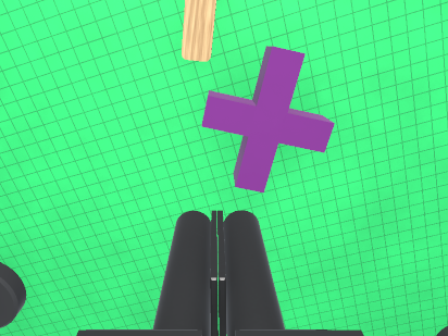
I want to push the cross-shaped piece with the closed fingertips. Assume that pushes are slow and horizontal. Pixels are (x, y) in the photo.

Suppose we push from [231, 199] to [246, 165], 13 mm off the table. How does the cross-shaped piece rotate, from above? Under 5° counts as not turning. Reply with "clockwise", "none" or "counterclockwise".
none
